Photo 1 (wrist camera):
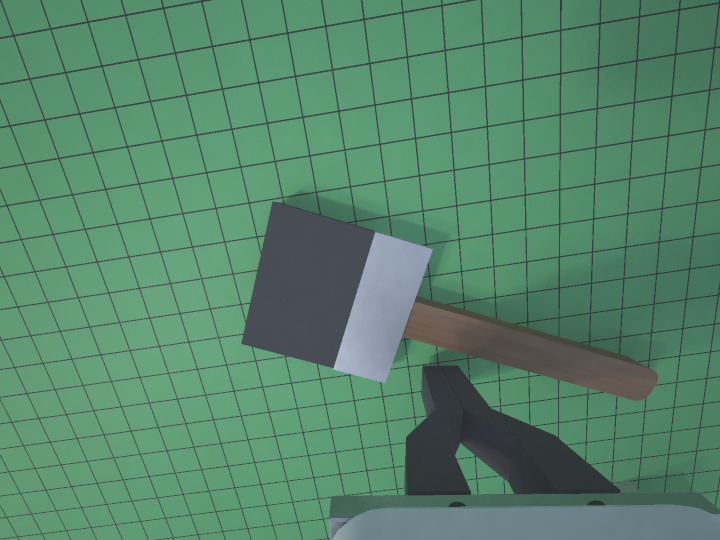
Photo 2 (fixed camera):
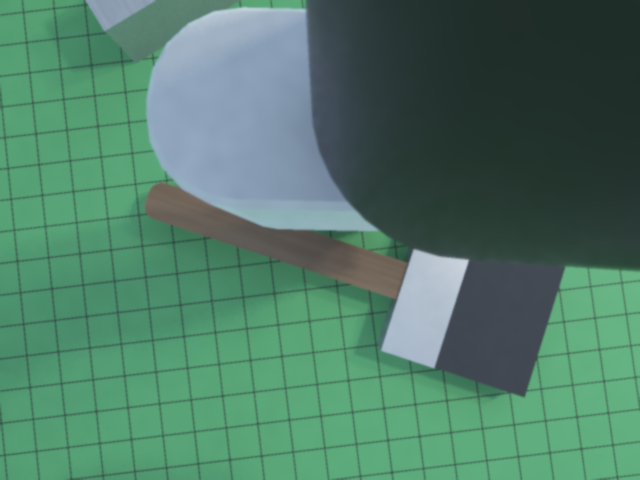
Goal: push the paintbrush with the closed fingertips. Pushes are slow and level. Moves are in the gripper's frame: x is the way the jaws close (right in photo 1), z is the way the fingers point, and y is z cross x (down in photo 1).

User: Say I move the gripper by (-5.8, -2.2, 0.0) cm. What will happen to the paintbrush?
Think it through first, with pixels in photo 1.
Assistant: The push goes from (439, 380) to (324, 341).
In photo 1, it goes mostly left.
The center of mass is at (404, 314).
The push's line passes below the center of mass.
Pushing left, below the center of mass, turns it clockwise.
Answer: It slides, and turns clockwise by about 20° (seen from above).

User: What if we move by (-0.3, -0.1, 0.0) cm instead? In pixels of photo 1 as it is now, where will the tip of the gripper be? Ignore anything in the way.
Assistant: (433, 378)

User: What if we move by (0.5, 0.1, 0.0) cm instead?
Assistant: (448, 381)

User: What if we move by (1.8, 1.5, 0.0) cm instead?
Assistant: (471, 404)
